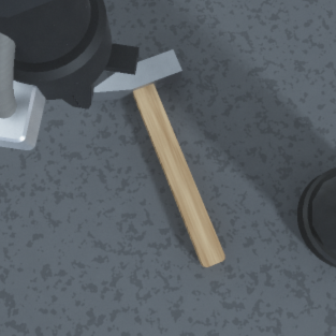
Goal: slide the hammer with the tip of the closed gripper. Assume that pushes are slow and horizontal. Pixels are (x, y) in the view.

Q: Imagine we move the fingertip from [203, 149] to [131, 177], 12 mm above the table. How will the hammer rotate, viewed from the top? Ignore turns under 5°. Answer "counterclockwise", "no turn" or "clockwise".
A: clockwise
